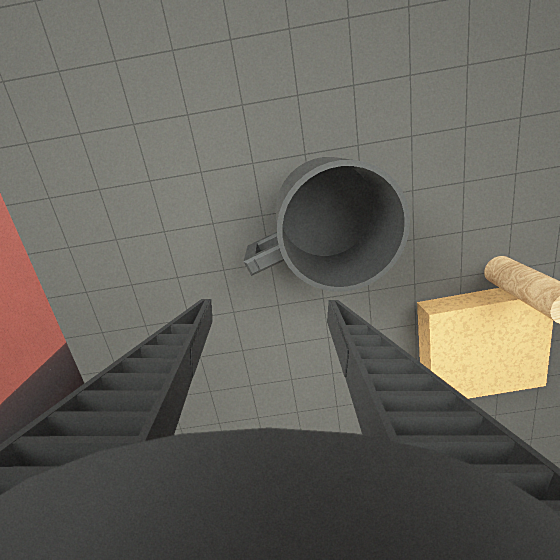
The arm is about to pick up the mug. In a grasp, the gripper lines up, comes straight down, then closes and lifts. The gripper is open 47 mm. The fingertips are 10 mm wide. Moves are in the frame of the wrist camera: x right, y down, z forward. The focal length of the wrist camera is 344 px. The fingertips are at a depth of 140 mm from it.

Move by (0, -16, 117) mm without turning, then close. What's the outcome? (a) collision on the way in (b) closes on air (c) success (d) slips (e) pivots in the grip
a

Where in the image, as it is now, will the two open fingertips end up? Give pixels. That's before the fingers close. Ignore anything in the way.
(243, 275) and (306, 276)

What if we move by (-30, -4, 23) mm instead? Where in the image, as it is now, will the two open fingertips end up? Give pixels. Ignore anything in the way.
(158, 297) and (258, 298)

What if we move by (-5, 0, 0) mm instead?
(200, 310) and (316, 311)
